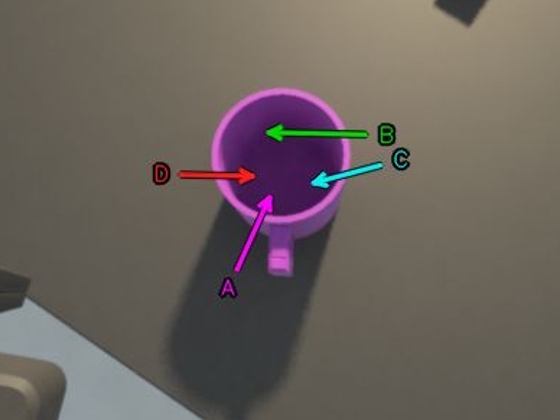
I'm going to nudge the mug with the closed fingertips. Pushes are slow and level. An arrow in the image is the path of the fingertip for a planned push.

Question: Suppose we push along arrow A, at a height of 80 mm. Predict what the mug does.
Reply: It slides along with almost no turn.
